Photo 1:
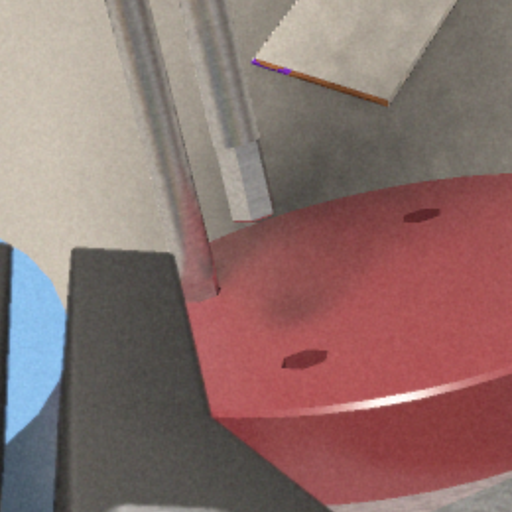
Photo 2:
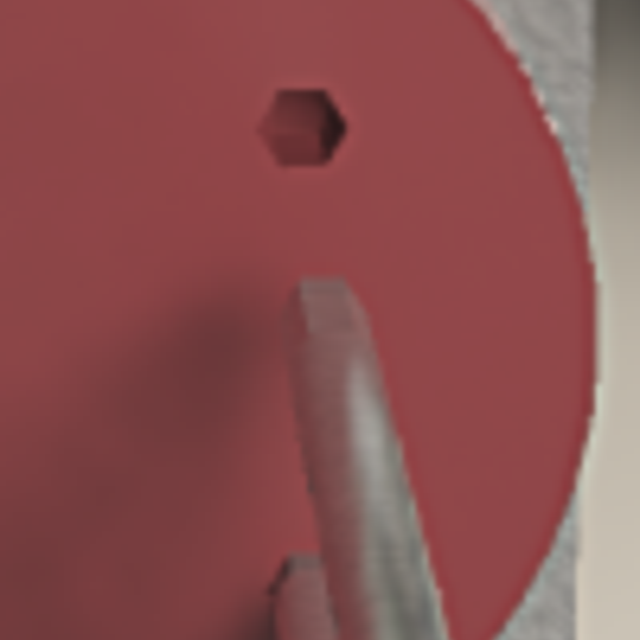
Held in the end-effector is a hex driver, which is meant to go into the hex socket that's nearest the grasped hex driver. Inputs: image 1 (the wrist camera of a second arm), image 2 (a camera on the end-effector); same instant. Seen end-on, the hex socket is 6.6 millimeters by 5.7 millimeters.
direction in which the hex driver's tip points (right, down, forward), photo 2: [-0.15, -0.47, 0.87]
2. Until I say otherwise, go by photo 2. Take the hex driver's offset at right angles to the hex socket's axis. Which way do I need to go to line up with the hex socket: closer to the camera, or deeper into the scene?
Closer to the camera.
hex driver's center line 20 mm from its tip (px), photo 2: [348, 438]
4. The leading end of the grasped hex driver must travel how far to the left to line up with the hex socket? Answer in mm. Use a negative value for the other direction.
-1.5
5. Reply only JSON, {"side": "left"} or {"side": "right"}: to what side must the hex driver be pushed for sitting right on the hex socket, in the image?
{"side": "right"}
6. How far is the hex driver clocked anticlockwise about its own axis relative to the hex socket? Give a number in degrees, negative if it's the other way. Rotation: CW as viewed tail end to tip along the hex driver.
1
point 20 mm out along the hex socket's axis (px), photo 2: [326, 231]
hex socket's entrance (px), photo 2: [302, 129]
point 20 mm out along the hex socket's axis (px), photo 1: [269, 210]
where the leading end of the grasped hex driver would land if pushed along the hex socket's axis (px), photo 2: [300, 216]
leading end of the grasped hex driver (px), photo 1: [254, 216]
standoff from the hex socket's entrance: 17.9 mm
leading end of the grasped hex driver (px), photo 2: [321, 313]
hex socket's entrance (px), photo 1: [304, 359]
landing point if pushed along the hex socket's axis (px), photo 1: [285, 345]
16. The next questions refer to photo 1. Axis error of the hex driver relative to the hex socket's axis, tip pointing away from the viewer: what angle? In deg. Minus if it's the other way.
0
